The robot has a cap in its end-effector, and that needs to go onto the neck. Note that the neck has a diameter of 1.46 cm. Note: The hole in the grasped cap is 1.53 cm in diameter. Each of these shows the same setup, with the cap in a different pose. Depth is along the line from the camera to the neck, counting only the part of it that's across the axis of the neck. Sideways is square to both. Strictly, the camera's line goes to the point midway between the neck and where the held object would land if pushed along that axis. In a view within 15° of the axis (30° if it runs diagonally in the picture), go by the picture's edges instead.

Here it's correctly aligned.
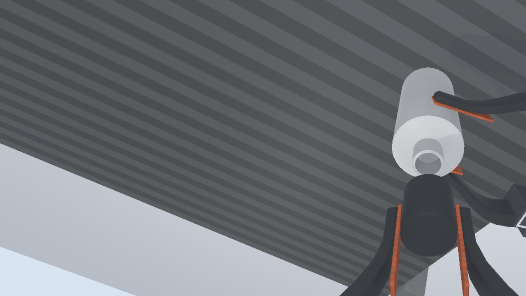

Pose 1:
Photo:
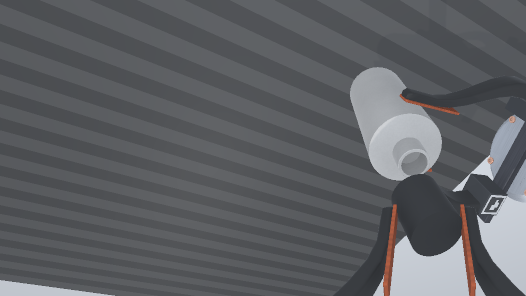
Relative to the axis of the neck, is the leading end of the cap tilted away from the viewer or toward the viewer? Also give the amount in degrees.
3° toward

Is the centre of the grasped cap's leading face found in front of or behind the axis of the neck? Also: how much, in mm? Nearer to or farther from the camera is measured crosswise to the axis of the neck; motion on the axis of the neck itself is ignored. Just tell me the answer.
2 mm behind
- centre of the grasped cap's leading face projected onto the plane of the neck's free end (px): [404, 172]

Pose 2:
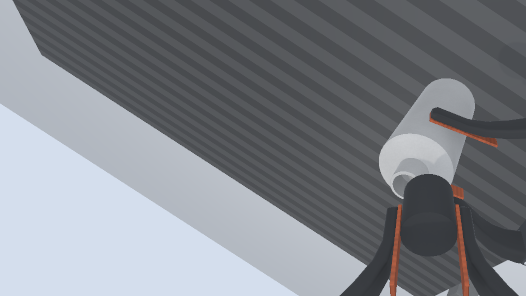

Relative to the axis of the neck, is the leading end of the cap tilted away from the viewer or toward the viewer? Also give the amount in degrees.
5° away

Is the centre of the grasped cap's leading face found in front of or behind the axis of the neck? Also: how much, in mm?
6 mm in front
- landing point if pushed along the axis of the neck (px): [431, 185]

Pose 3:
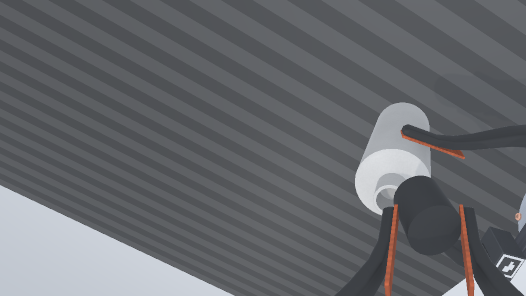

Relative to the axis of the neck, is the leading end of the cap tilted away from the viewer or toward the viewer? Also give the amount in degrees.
2° away

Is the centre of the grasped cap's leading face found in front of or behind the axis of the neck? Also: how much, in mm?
7 mm in front
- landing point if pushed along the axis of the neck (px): [417, 188]

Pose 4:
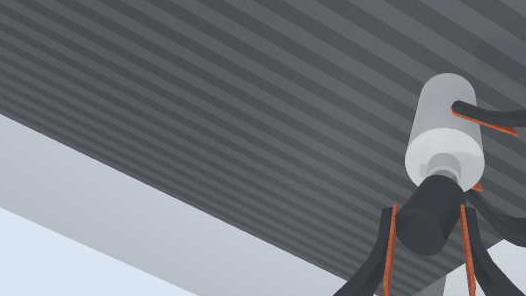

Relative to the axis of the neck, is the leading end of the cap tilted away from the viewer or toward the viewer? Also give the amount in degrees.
0°

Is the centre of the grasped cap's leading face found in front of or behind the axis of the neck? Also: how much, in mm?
2 mm behind
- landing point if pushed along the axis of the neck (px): [443, 185]

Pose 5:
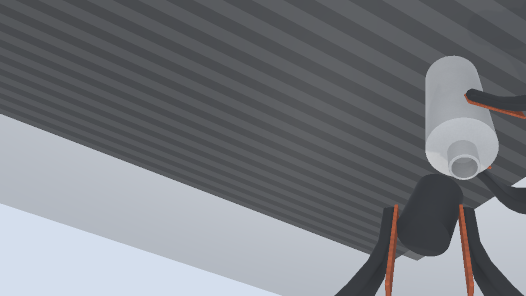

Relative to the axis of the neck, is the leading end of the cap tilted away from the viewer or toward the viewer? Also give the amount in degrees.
6° away

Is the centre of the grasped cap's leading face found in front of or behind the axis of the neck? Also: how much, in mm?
5 mm in front
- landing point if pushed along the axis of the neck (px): [437, 160]
